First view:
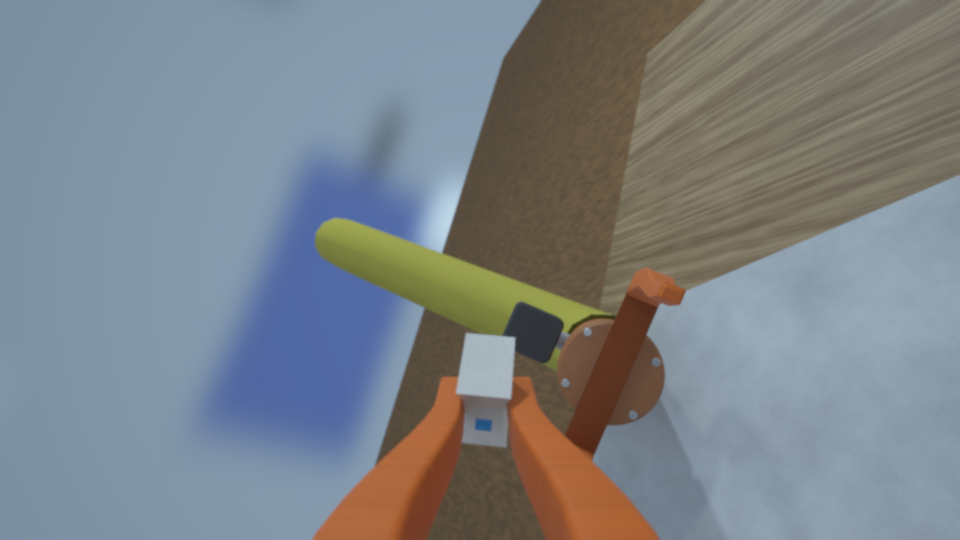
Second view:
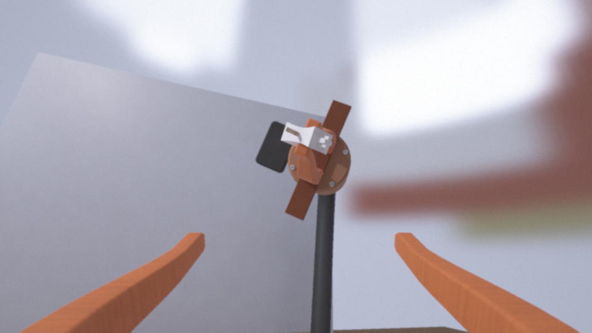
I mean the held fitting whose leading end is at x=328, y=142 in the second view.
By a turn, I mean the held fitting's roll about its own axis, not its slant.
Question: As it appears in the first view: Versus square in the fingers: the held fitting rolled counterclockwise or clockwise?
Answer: clockwise
